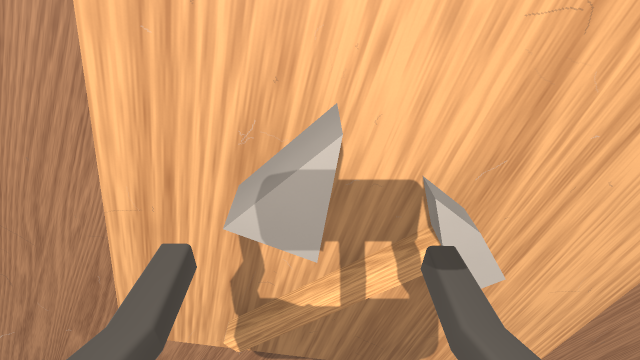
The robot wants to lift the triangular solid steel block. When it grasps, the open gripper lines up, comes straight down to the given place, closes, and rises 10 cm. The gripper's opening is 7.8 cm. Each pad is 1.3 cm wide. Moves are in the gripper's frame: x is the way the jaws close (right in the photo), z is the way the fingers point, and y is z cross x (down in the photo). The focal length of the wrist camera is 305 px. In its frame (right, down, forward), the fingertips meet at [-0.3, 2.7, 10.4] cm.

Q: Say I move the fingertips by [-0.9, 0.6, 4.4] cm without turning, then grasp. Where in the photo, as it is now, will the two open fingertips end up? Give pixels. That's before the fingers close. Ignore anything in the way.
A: [207, 194] and [374, 197]

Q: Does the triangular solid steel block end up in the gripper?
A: Yes.

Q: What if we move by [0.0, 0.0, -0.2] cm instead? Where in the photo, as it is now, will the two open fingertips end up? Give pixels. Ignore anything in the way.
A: [192, 261] and [425, 263]

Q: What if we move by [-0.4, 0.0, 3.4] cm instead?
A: [211, 197] and [391, 199]
